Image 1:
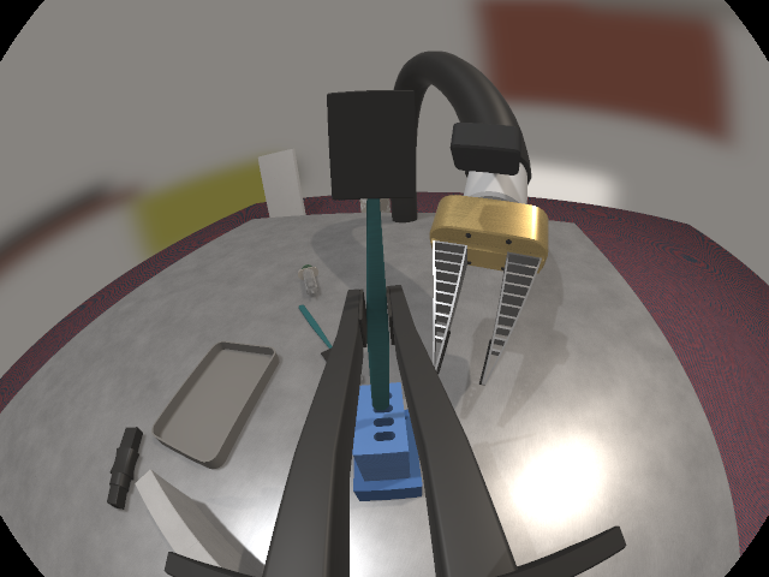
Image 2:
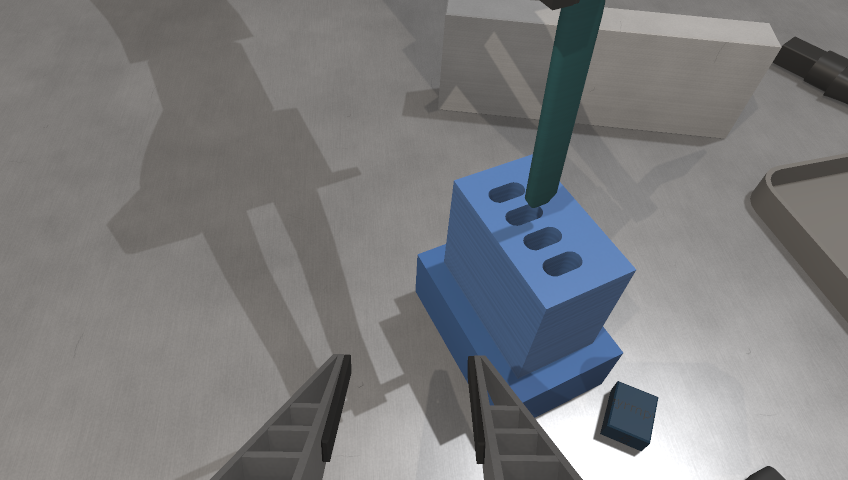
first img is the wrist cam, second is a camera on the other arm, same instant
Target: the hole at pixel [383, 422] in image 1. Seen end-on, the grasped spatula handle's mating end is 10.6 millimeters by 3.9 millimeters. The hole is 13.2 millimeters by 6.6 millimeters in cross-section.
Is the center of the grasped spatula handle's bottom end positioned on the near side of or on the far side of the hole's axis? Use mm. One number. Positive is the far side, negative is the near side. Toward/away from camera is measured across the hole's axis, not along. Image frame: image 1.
4
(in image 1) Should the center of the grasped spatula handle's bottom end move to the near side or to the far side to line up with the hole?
Near side
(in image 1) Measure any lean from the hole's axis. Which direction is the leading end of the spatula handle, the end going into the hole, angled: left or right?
left
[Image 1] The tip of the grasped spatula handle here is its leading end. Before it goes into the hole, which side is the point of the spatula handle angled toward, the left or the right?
It's angled toward the left.
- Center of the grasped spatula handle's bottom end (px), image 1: (381, 408)
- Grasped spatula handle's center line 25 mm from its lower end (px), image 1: (379, 383)
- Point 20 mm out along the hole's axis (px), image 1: (380, 404)
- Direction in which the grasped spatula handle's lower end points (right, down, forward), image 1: [0.02, 0.87, 0.50]
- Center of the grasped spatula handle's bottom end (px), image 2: (539, 203)
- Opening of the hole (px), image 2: (524, 214)
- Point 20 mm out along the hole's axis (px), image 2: (536, 170)
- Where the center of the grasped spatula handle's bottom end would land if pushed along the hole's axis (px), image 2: (533, 222)
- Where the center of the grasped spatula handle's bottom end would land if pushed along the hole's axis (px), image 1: (382, 416)
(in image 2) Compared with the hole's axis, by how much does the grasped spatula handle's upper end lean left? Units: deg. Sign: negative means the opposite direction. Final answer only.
3
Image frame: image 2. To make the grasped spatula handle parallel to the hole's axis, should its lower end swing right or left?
Left
